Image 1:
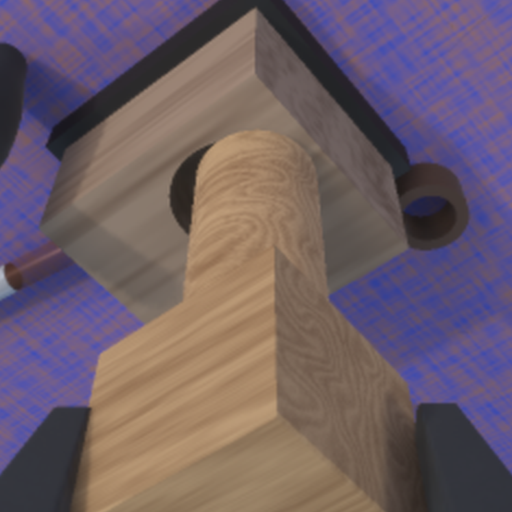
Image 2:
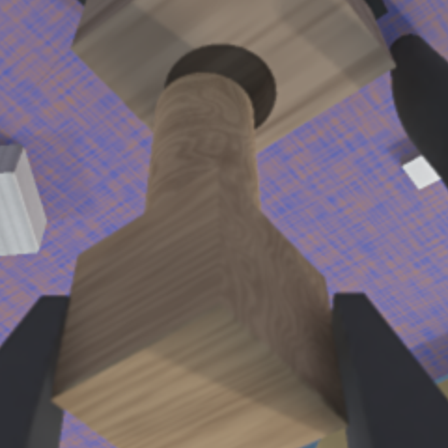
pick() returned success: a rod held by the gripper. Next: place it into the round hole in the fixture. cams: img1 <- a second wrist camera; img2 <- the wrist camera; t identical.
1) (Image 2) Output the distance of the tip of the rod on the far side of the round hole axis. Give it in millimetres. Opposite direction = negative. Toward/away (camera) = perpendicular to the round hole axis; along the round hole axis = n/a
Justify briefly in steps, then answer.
Image 2: tip at [203, 115], round hole at [220, 94]
Image 1: tip at [256, 182], round hole at [237, 198]
Let g be the gap along the axis, d the offset away from image 2's camera, and s the offset to the right in image 2
s ≈ -4.8 mm
In image 2 it looks 6.0 mm out along the axis: 0.51 g + 0.86 d + 0.02 s = 6.0
In image 1 it looks -3.9 mm out along the axis: 0.56 g - 0.83 d + 0.05 s = -3.9
Solving: g = 2.1 mm, d = 5.8 mm
=> +5.8
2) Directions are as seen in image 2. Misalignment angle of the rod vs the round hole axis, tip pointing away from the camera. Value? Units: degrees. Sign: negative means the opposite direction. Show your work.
If it were straight, the rod would be seen about 32° from end-on
It's seen about 33° from end-on
Its back end leans 33 - 32 = 1° farther from the camera, so its tip points closer to the camera
=> -1
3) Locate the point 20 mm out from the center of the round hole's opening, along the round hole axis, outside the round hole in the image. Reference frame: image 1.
[235, 248]
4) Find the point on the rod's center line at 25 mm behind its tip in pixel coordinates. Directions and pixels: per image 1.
[256, 245]
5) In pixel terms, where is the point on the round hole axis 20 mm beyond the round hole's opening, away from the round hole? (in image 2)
[221, 132]
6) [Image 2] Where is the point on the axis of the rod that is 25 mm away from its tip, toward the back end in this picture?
[203, 166]
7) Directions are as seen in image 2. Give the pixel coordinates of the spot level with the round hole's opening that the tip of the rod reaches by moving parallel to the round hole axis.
[203, 111]
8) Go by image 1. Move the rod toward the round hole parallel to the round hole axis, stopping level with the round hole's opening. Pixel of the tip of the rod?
[256, 178]
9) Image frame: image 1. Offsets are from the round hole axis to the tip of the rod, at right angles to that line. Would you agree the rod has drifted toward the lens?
Yes
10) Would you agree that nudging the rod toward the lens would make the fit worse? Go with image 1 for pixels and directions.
Yes
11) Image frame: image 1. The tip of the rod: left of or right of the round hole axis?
right
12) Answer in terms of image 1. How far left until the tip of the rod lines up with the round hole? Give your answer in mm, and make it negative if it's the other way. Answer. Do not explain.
+4.5
